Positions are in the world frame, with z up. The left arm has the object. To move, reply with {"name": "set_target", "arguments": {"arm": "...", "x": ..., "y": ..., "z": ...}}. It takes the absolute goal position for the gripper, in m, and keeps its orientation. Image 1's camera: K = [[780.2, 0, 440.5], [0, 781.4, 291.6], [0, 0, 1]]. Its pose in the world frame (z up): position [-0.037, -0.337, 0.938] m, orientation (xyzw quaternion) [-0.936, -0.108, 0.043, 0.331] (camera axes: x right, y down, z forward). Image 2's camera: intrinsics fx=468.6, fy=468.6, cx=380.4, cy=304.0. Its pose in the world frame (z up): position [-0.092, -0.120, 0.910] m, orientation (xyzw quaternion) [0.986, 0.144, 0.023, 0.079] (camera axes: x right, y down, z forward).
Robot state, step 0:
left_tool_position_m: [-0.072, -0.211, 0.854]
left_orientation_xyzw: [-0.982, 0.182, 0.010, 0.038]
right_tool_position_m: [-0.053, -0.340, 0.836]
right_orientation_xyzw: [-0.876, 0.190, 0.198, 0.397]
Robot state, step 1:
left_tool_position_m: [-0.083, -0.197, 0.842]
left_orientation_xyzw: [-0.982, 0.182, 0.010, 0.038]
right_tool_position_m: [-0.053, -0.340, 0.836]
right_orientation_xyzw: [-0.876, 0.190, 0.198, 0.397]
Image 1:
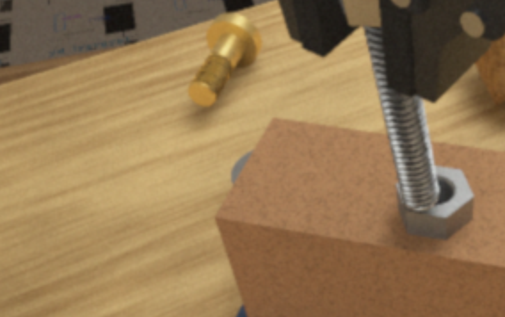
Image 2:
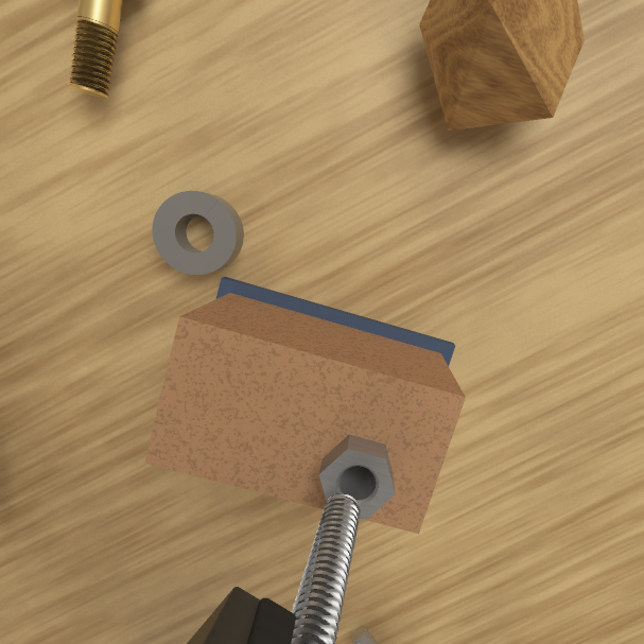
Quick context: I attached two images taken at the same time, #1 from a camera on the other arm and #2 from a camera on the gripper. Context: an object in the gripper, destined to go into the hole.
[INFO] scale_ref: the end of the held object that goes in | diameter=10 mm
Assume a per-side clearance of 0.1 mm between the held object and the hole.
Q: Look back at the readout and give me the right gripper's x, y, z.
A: [-0.053, -0.340, 0.836]
